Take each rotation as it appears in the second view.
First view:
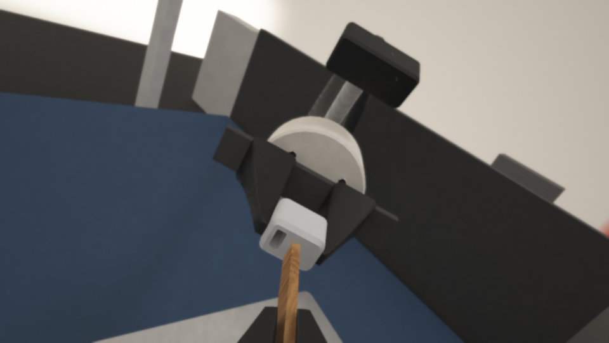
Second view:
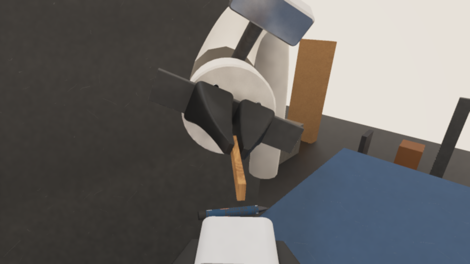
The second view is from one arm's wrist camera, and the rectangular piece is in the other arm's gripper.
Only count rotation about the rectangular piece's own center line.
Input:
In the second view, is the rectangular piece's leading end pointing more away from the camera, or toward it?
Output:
toward

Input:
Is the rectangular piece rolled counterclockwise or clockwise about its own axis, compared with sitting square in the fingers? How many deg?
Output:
21° counterclockwise
